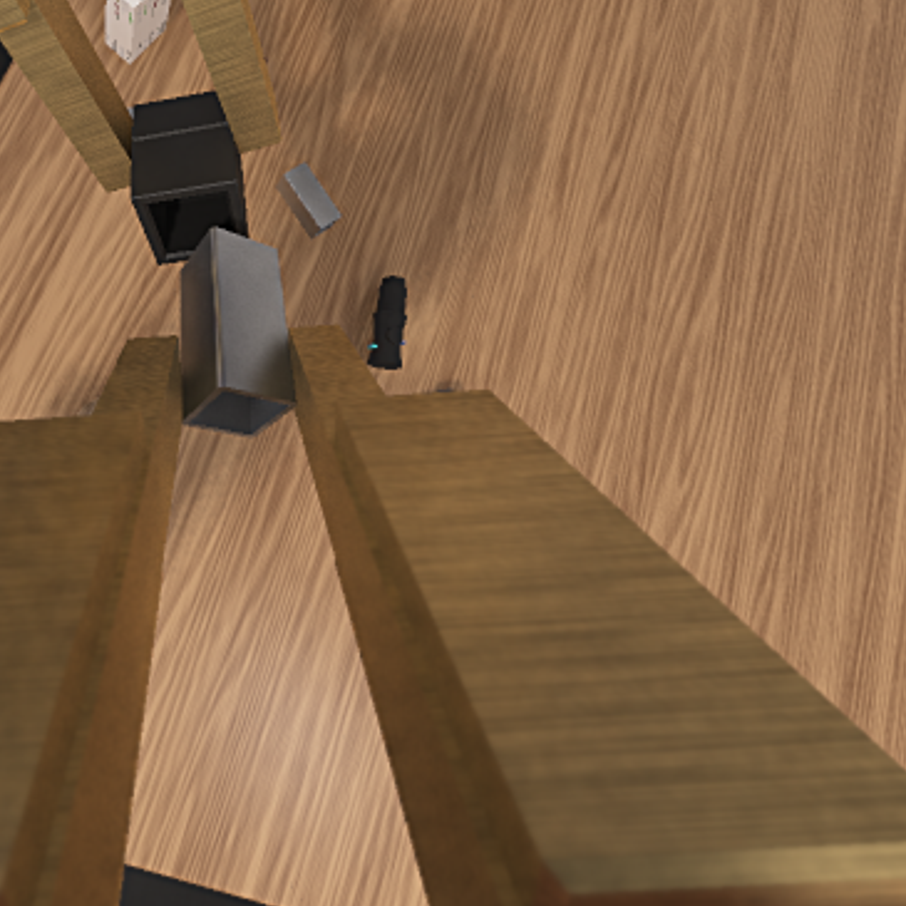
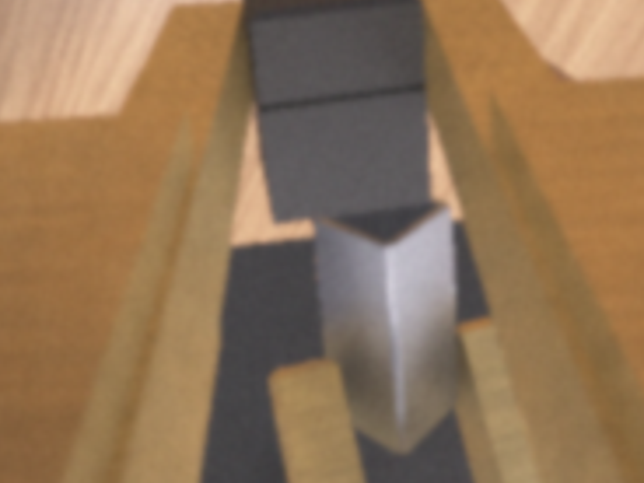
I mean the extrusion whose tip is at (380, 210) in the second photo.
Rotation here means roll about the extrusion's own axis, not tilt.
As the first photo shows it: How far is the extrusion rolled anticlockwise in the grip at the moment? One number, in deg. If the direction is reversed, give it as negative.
-32
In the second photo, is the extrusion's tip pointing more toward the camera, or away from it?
toward
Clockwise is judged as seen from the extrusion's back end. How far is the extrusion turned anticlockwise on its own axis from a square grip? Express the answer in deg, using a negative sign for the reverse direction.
-32
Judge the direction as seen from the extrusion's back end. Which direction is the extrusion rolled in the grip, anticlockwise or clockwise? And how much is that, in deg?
32 degrees clockwise
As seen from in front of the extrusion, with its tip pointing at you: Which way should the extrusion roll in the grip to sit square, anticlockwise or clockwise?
clockwise
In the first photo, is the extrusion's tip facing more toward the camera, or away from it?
away
